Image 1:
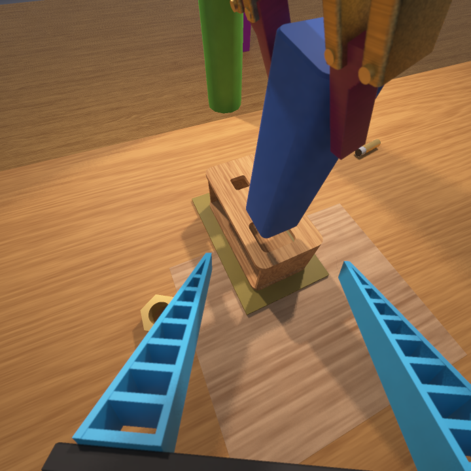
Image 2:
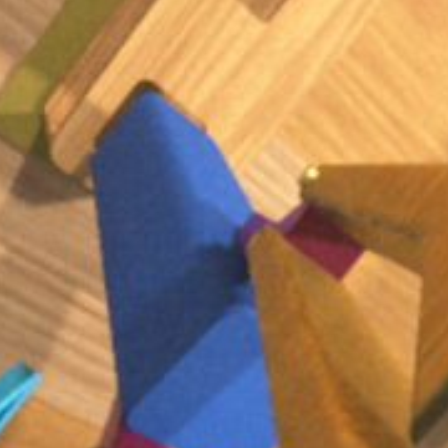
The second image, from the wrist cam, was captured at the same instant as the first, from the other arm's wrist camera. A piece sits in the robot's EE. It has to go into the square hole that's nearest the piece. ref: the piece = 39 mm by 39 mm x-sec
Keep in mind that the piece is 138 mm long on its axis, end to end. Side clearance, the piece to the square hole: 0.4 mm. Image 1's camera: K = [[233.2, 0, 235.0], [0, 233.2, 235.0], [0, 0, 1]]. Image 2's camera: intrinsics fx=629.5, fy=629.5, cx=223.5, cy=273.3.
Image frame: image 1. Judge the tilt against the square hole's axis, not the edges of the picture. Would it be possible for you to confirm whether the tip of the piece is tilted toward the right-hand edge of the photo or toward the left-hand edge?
It is tilted toward the left-hand edge.

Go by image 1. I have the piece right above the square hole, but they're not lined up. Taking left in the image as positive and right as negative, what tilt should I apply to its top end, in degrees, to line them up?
4°

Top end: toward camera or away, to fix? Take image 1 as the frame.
away

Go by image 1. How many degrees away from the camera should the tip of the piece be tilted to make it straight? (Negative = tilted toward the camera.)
-4°

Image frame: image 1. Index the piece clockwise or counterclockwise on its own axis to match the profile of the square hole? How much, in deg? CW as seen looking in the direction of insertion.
0°

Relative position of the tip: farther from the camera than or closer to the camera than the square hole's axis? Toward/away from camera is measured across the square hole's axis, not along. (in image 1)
Closer

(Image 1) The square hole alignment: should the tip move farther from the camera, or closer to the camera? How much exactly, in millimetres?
Farther, 4.5 mm

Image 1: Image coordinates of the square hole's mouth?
x=271, y=232

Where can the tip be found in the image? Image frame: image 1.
x=271, y=215

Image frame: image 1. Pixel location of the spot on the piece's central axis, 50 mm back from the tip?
x=284, y=181

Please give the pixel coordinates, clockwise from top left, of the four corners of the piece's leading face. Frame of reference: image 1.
x=245, y=207, x=278, y=194, x=298, y=224, x=263, y=239

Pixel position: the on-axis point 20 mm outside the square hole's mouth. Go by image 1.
x=274, y=221

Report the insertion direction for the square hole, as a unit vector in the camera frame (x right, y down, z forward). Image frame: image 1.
[-0.01, 0.51, 0.86]

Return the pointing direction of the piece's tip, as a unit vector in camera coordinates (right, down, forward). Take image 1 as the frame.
[-0.05, 0.43, 0.90]

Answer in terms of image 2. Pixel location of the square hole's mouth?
x=150, y=137

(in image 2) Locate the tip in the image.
x=154, y=154

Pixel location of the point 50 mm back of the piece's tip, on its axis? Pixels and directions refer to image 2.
x=174, y=213

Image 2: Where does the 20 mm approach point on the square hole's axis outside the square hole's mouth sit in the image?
x=160, y=151

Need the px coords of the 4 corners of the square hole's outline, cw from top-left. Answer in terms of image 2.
x=143, y=73, x=211, y=128, x=157, y=196, x=87, y=147

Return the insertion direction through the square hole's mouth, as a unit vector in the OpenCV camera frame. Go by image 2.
[-0.29, -0.47, 0.83]

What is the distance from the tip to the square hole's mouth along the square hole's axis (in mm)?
33.7 mm

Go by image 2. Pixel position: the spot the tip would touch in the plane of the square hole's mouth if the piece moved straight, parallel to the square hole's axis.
x=139, y=130

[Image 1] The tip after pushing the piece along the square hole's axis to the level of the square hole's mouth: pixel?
x=266, y=234
